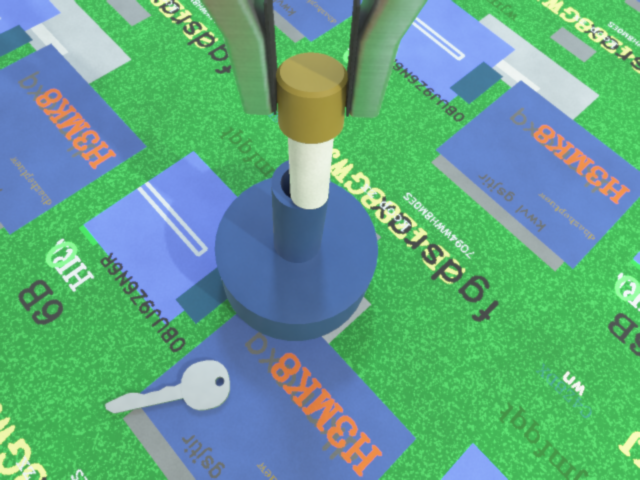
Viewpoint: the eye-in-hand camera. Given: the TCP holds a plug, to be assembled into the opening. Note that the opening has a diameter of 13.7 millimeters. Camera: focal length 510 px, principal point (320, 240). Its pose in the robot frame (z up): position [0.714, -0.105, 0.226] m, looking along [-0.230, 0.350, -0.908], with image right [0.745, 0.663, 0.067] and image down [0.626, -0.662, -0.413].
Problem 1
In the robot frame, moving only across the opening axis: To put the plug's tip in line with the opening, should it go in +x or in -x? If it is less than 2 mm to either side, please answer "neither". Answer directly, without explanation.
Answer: -x
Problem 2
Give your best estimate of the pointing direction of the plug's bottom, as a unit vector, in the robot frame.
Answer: [0.16, -0.13, -0.98]
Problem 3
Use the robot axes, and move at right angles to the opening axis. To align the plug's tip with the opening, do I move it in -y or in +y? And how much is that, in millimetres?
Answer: +y, 2.0 mm
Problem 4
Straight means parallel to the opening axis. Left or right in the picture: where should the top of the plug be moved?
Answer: Right
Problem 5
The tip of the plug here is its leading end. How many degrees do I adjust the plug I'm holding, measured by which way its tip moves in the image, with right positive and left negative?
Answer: -3°
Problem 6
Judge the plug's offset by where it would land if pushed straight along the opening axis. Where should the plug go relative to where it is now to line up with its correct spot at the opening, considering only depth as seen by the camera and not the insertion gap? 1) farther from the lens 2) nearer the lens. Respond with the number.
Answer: 1
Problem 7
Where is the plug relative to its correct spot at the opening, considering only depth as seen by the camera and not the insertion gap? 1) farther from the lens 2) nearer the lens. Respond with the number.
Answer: 2
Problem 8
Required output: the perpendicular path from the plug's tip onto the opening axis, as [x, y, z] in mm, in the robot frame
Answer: [-5.4, 2.0, 0.0]
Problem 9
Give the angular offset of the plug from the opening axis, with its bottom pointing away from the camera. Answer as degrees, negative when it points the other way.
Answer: -12
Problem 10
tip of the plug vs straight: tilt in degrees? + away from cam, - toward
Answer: -12°
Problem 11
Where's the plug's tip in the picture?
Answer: (309, 194)
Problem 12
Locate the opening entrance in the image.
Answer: (301, 183)
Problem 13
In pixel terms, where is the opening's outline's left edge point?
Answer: (280, 181)
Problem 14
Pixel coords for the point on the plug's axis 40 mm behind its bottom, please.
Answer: (311, 94)
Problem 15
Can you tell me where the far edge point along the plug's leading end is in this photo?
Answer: (310, 181)
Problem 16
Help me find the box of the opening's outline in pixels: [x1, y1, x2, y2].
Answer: [280, 165, 321, 201]
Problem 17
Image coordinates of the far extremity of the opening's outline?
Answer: (302, 165)
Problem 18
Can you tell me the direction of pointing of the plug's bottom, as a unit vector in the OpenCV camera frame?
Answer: [-0.03, 0.59, 0.81]
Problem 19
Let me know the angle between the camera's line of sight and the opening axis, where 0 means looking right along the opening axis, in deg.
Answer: 31 deg
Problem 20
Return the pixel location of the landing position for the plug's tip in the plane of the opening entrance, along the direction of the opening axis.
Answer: (309, 196)
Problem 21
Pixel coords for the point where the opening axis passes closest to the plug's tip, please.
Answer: (301, 180)
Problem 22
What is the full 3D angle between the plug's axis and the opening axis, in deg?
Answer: 12 deg
